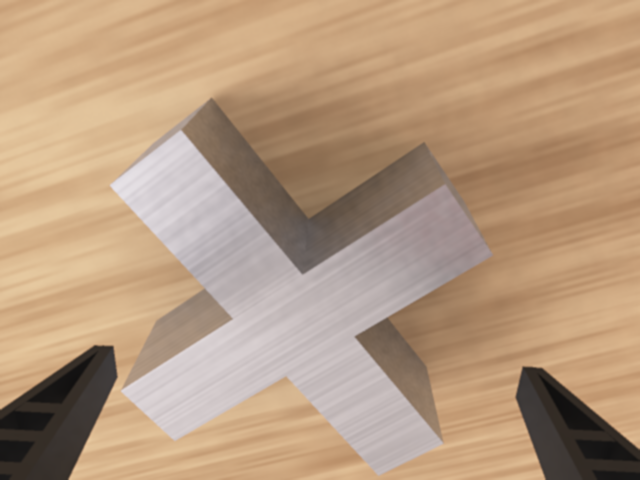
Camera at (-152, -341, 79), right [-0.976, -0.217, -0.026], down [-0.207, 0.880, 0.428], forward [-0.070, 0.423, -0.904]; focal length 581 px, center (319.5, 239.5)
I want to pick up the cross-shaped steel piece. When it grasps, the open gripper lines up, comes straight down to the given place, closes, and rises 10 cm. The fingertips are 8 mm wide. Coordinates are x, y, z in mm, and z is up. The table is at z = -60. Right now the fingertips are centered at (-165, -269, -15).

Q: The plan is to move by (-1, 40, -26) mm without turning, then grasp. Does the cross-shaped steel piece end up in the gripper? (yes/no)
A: no

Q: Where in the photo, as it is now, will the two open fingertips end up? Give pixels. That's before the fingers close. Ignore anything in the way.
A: (142, 419) and (442, 434)
